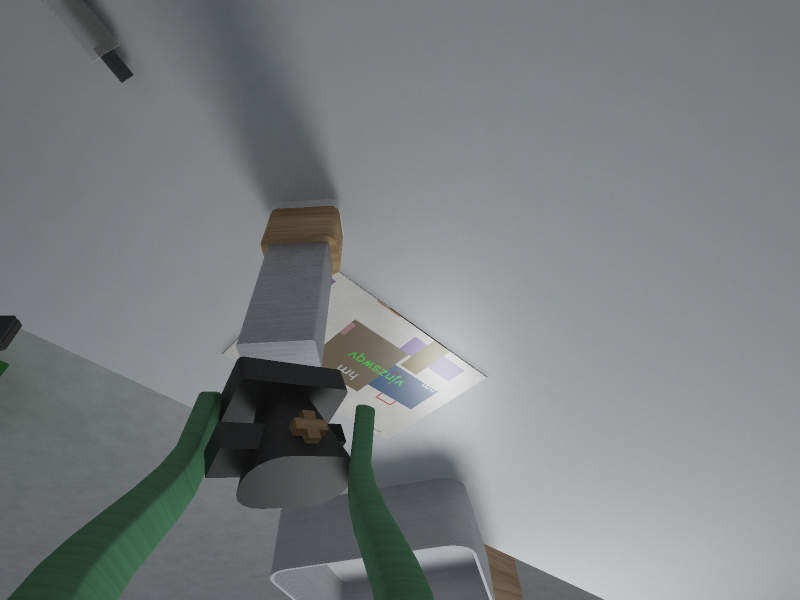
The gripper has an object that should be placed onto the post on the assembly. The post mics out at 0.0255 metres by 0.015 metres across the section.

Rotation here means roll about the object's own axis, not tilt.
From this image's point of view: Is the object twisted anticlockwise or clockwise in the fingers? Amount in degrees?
Clockwise, 23.5 degrees
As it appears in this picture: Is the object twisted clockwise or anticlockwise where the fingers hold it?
Clockwise
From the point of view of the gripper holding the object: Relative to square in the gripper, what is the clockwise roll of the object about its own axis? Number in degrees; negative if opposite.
+23.5
